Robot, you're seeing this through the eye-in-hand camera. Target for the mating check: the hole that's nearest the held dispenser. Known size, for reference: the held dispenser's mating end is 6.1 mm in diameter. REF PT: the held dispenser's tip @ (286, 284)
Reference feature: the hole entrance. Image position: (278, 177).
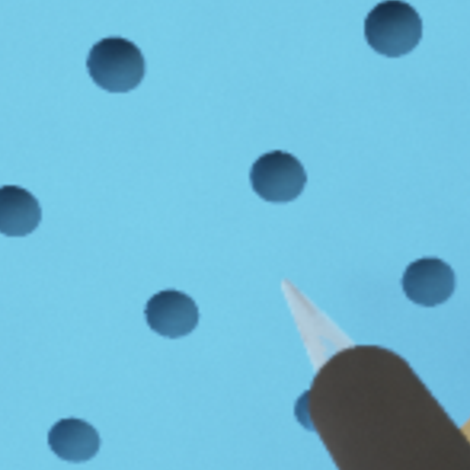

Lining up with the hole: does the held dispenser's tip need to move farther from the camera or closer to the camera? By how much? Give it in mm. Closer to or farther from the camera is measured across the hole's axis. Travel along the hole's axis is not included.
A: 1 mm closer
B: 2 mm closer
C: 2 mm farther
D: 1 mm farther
A

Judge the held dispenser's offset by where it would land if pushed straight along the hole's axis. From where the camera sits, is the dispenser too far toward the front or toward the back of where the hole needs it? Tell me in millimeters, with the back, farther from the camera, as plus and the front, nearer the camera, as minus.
+1 mm

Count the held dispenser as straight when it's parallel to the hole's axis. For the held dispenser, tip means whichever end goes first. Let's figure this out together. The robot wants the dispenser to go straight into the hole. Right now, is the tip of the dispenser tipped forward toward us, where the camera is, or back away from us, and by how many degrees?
Back away from us, 14 degrees.

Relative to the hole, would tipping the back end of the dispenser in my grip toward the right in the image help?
No

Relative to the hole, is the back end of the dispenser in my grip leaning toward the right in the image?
Yes

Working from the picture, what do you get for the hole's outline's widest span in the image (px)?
57

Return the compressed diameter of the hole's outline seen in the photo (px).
52

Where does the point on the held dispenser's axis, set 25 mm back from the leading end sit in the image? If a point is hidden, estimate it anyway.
(327, 344)

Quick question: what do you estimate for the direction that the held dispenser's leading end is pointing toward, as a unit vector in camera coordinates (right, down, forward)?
[-0.22, -0.38, 0.90]

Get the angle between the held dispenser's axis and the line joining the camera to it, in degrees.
16

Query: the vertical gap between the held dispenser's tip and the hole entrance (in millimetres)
25

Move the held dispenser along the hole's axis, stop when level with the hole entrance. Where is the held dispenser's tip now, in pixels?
(293, 188)
